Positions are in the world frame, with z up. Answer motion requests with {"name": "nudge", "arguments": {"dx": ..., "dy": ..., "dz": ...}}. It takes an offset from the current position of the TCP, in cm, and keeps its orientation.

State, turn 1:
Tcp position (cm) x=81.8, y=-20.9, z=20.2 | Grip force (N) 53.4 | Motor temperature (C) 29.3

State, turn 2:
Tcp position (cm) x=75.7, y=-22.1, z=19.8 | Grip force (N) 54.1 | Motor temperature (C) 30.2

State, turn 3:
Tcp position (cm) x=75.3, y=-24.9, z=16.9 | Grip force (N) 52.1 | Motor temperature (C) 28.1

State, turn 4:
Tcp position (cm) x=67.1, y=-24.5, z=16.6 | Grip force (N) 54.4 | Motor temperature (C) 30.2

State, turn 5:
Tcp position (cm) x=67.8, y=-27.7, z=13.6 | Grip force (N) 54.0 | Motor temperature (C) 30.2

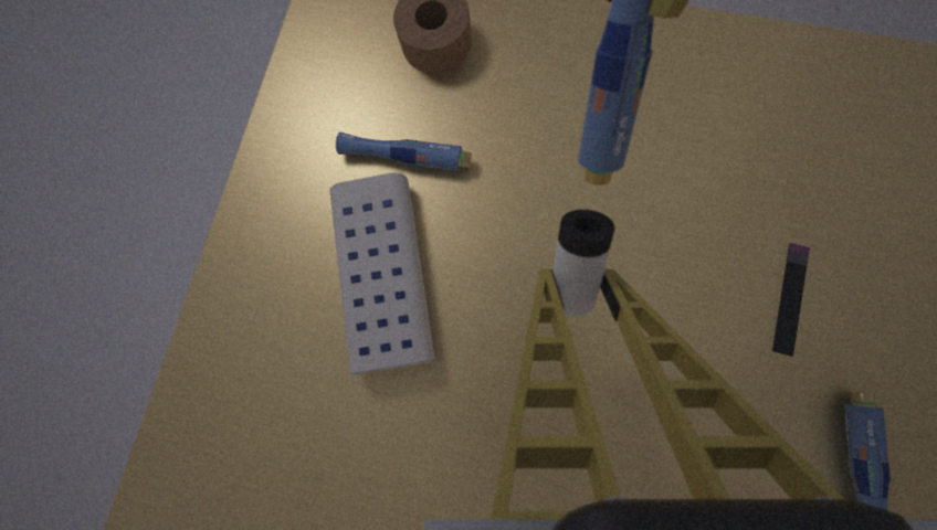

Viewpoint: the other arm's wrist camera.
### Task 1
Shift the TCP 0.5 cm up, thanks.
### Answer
{"name": "nudge", "arguments": {"dx": 0.0, "dy": 0.0, "dz": 0.5}}
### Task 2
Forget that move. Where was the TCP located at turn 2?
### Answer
x=75.7, y=-22.1, z=19.8
